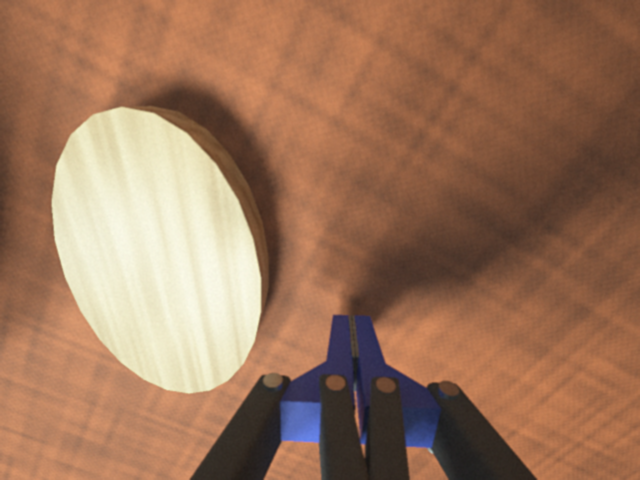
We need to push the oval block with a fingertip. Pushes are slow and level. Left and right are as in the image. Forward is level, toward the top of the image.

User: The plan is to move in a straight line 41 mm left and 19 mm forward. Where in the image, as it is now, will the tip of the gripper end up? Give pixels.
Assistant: (223, 281)

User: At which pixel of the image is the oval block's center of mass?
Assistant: (172, 266)

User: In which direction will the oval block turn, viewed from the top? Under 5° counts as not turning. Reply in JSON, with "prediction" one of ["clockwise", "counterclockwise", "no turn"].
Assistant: {"prediction": "no turn"}
